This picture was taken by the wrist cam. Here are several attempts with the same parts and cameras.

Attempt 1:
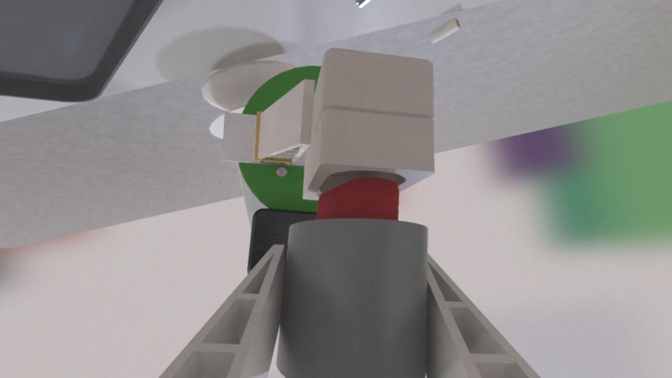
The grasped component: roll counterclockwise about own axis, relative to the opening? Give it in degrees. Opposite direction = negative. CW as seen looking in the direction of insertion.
-13
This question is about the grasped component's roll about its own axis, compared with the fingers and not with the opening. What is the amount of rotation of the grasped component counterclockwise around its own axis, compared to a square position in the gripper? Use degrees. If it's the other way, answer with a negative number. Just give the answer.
-22
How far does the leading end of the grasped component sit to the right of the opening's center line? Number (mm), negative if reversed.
0
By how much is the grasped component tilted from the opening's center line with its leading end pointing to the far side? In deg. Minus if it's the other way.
1
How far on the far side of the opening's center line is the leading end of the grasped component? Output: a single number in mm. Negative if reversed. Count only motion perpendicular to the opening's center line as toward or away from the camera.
0
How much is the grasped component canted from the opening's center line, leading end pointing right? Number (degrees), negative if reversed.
2
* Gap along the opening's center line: 0 mm

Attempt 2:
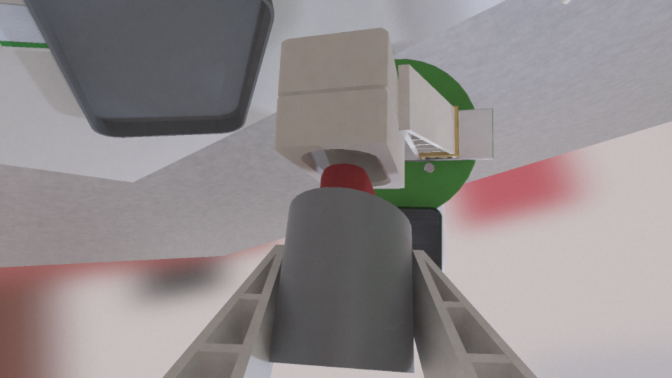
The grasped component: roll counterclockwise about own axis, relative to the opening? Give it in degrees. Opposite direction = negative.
1
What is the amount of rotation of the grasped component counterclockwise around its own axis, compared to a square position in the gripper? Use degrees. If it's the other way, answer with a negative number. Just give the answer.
16
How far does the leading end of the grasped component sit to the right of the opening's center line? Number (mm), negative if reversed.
1
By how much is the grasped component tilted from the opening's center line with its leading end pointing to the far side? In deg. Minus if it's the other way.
14
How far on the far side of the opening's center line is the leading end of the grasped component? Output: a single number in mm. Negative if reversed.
6
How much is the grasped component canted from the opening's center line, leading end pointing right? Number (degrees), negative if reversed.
1
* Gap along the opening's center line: 4 mm

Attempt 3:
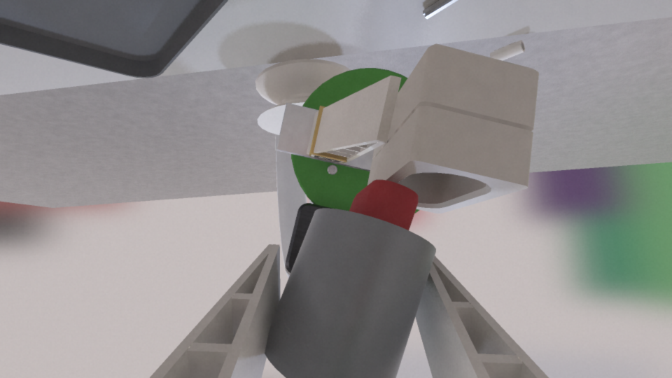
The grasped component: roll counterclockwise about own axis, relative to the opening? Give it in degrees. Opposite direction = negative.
-1
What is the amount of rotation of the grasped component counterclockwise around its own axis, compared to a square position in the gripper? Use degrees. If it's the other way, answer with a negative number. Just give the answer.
-8
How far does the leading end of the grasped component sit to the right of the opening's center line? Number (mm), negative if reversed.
-10
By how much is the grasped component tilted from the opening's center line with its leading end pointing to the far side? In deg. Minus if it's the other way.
2
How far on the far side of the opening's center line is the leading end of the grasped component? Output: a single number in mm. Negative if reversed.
2
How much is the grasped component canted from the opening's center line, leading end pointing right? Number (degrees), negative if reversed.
9
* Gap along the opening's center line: 2 mm

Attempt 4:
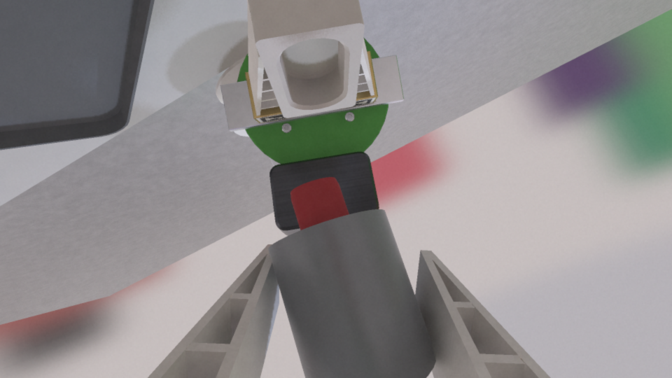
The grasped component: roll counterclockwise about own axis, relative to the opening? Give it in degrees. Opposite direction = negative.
-1
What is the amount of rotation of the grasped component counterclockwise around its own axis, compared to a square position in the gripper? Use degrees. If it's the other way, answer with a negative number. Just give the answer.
0
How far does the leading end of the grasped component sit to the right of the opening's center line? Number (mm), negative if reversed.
-5
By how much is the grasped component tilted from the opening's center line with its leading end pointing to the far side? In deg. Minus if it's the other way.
1
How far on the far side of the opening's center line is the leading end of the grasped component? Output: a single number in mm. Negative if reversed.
0
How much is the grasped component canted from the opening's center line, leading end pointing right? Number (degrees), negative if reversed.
-8
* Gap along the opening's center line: 29 mm

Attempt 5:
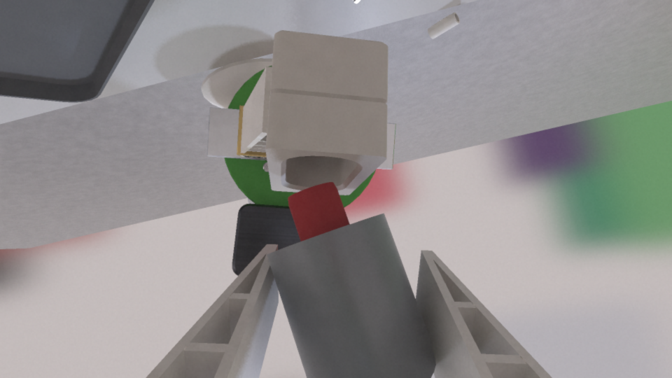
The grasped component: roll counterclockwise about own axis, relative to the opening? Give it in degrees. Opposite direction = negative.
8
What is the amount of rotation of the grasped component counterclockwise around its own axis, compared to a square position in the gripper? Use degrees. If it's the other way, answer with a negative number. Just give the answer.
-1
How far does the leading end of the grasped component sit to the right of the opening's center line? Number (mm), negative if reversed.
-1
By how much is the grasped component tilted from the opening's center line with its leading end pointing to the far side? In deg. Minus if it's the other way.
-3
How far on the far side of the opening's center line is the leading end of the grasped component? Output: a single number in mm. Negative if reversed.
1
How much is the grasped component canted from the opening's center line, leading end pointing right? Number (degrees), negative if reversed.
-22
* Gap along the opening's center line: 4 mm

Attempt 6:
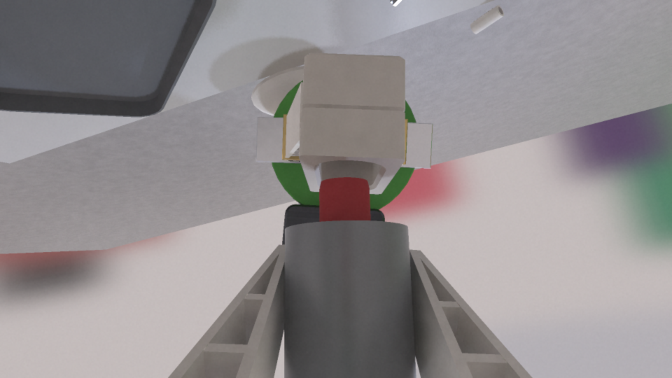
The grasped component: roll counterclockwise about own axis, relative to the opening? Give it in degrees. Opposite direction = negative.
4
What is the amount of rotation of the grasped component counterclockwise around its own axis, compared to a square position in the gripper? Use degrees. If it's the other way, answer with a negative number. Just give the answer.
4
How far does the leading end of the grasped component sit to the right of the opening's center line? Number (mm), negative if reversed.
-1
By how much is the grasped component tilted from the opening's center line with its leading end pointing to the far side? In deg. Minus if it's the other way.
0
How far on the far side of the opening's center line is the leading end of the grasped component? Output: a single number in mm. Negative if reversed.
-8
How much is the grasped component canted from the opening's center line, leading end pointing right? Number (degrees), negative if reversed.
-3
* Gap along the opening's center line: 5 mm

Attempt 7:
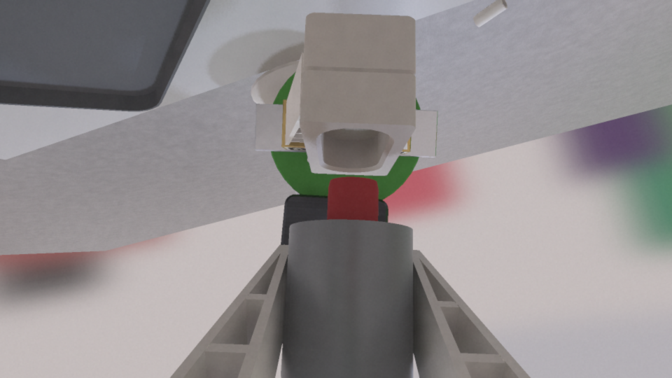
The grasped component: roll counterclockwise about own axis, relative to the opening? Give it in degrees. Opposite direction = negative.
0
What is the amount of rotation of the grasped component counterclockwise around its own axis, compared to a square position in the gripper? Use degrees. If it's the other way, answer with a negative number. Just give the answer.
0
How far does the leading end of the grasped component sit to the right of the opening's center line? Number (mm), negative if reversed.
0
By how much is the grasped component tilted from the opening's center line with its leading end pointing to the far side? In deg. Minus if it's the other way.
0
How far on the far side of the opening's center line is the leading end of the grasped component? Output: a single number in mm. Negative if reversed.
0
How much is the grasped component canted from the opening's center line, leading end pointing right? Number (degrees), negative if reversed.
0
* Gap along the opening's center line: 9 mm
